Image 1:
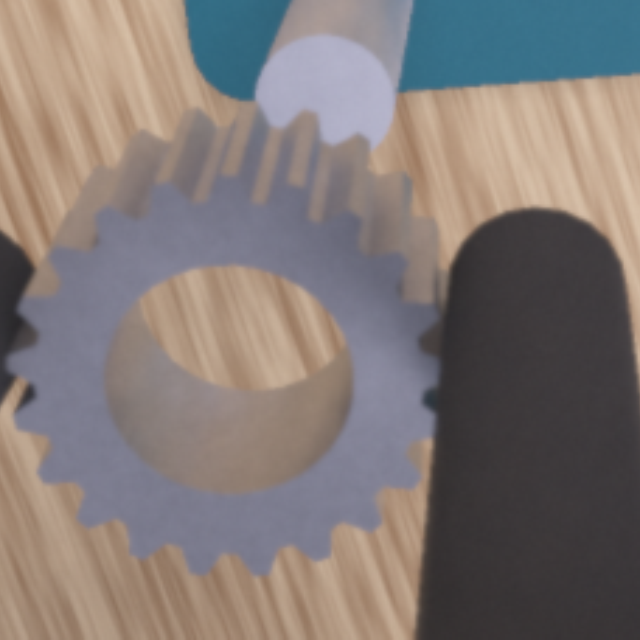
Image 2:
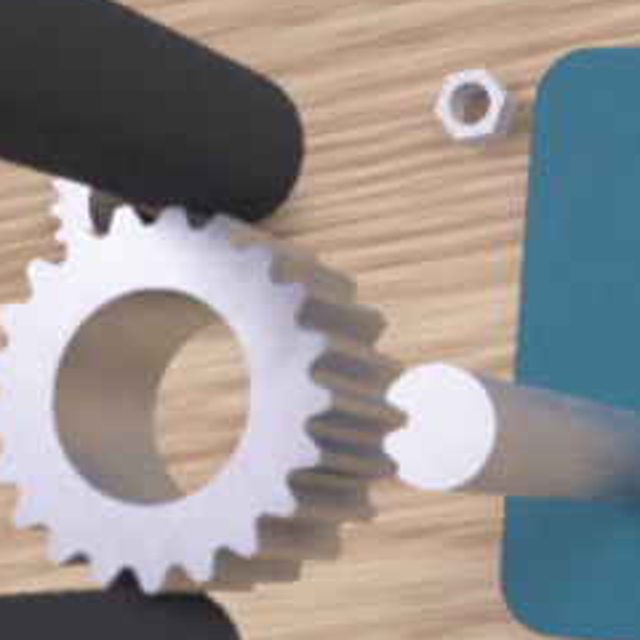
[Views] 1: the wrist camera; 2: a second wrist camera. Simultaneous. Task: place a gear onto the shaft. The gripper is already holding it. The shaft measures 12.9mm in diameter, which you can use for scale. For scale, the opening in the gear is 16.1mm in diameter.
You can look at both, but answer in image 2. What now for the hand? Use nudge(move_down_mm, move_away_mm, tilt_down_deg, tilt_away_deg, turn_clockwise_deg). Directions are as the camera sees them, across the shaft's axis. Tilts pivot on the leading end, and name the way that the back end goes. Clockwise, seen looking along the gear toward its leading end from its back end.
nudge(-1.6, 0.7, 2, 1, 0)

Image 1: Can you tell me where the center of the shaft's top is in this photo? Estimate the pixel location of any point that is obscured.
(324, 101)

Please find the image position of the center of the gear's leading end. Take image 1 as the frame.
(251, 288)

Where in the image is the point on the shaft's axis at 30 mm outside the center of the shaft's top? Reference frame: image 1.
(282, 247)

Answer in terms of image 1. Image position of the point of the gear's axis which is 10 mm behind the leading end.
(233, 362)

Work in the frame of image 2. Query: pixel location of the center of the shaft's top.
(435, 427)

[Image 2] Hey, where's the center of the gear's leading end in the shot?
(244, 415)

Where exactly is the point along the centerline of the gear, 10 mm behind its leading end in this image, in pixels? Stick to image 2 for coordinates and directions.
(169, 400)

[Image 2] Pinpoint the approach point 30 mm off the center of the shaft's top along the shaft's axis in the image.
(273, 400)

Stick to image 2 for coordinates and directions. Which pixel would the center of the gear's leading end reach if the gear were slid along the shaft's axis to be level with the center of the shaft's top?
(439, 443)

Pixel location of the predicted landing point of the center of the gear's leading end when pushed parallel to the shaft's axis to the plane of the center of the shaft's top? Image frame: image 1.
(307, 109)

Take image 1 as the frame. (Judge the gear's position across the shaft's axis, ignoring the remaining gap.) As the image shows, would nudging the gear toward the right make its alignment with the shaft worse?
No
